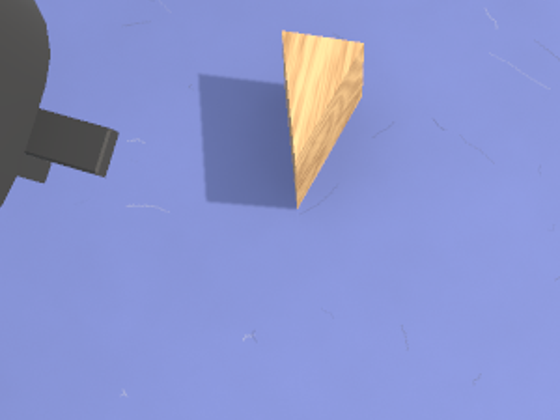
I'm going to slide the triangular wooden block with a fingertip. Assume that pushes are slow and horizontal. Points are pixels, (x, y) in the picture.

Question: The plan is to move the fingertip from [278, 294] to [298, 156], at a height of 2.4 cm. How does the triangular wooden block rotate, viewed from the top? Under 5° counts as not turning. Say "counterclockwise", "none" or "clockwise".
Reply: none
